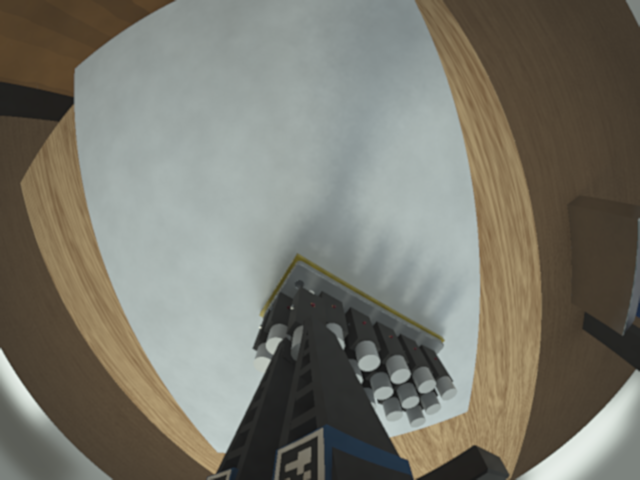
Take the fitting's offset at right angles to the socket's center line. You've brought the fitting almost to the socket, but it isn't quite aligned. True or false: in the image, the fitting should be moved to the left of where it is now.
True
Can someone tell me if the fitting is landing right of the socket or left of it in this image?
It's landing right of it.
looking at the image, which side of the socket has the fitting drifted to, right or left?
right
